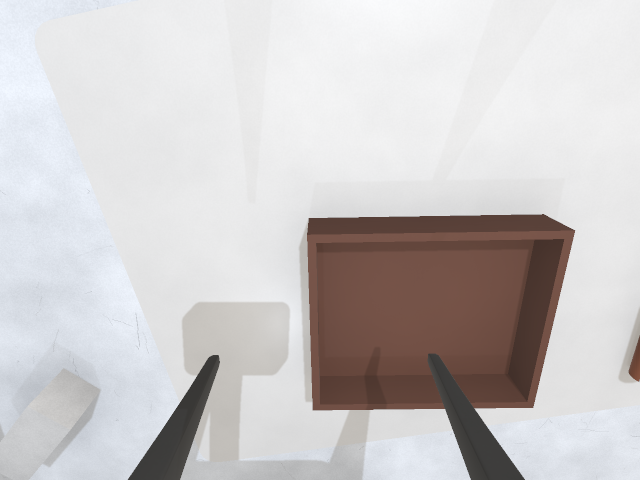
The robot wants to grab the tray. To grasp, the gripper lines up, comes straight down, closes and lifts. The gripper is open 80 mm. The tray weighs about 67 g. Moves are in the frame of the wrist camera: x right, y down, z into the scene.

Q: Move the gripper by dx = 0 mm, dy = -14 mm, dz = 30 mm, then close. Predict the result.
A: The fingers miss it, and close on air.

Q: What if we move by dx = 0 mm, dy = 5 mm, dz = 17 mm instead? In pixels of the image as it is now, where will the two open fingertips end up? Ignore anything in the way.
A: (230, 357) and (416, 356)

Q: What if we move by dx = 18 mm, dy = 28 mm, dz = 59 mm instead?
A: (282, 376) and (430, 375)

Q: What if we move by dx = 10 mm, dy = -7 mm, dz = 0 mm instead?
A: (245, 340) and (454, 338)

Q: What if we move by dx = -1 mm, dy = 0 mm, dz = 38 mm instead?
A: (238, 334) and (403, 332)

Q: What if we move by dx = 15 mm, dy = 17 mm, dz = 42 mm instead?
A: (271, 367) and (432, 365)

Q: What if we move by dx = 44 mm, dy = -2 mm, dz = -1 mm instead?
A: (334, 355) and (544, 353)

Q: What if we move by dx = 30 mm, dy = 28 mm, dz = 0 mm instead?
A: (296, 431) and (505, 429)
